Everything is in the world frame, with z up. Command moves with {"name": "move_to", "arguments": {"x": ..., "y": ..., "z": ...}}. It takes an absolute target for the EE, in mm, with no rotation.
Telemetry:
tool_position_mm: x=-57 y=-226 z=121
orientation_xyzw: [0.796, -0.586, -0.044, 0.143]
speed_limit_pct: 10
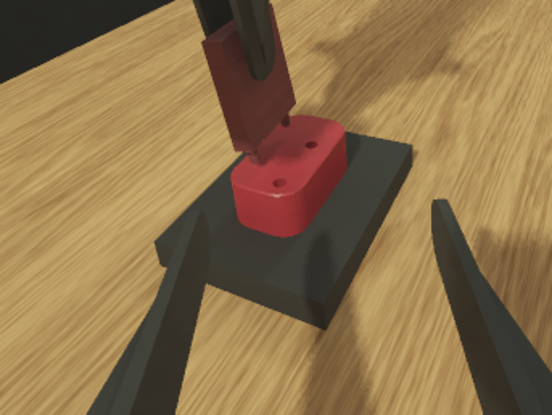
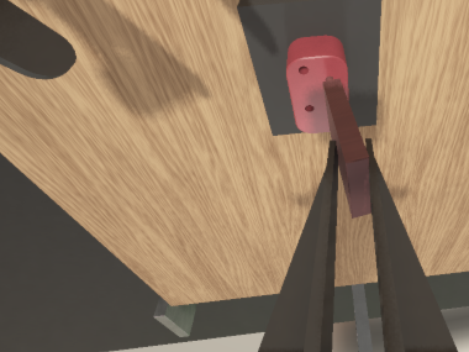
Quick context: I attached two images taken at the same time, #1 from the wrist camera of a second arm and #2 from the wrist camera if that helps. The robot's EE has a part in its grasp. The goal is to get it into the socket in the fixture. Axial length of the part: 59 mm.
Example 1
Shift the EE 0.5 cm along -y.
{"name": "move_to", "arguments": {"x": -57, "y": -231, "z": 121}}
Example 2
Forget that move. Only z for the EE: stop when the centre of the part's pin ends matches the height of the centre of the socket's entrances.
{"name": "move_to", "arguments": {"x": -57, "y": -226, "z": 116}}
